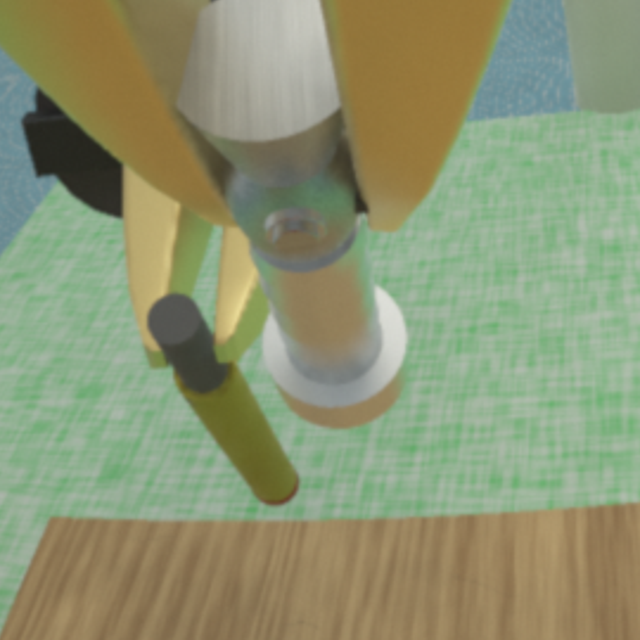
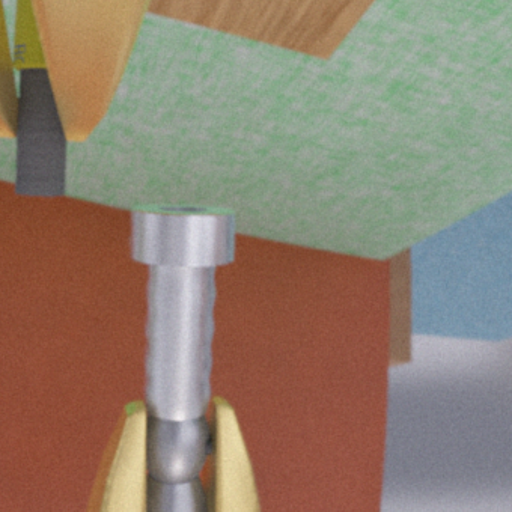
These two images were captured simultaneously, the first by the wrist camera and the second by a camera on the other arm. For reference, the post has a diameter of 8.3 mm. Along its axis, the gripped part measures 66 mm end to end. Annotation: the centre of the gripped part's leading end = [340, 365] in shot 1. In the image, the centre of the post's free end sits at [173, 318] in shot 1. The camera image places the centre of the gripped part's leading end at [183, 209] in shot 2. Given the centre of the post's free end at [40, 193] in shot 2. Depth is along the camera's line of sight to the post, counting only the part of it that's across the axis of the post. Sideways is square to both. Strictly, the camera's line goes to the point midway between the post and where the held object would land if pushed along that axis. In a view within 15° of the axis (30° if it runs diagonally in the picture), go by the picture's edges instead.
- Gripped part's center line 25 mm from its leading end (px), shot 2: [178, 340]
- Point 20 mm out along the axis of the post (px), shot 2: [38, 310]
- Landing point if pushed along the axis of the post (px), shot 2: [183, 193]
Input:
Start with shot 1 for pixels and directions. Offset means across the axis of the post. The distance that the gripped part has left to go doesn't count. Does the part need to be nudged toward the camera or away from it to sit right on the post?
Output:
Away from it
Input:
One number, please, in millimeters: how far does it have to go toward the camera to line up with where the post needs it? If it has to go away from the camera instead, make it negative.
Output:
-19 mm
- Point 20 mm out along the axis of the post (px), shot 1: [136, 254]
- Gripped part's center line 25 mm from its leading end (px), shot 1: [319, 283]
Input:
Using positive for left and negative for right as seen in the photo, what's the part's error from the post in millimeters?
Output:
-19 mm
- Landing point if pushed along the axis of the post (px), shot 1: [342, 372]
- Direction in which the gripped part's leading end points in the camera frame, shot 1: [-0.05, 0.56, 0.83]
